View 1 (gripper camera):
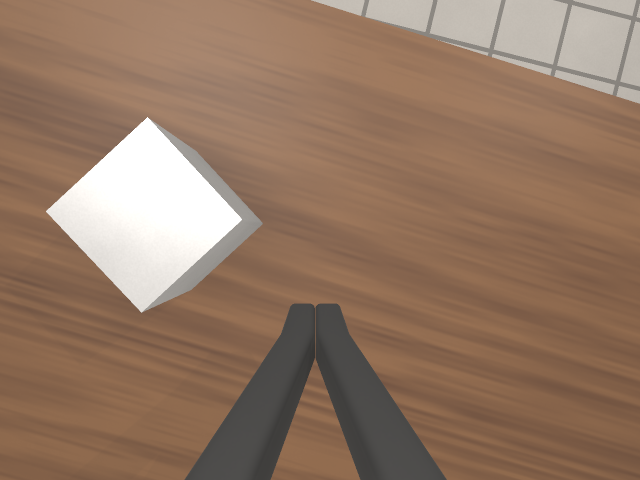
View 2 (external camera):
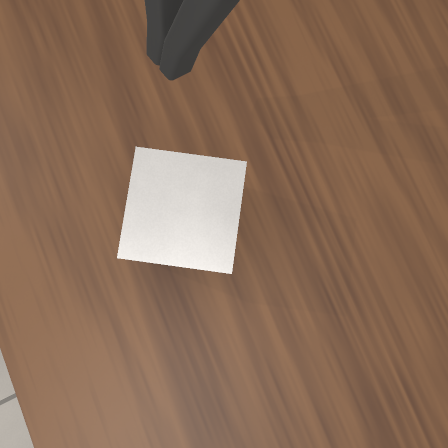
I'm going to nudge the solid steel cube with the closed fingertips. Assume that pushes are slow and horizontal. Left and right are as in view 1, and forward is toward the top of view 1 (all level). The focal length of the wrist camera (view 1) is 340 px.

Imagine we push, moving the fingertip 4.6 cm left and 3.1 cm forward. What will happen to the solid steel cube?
It slides along with almost no turn.

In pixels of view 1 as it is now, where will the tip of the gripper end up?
[189, 236]

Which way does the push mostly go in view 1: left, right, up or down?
left

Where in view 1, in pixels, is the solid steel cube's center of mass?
[173, 218]
